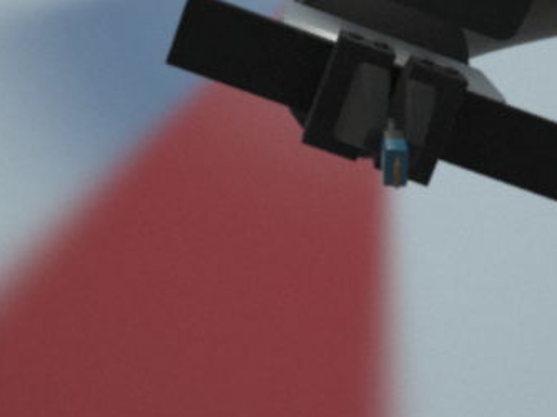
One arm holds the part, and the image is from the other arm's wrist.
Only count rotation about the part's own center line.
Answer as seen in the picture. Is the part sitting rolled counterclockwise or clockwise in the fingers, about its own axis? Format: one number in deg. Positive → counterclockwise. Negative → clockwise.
+18
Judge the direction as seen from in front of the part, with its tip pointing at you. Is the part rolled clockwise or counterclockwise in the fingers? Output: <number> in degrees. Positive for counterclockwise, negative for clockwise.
+18
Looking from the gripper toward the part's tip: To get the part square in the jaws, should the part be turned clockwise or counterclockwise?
counterclockwise
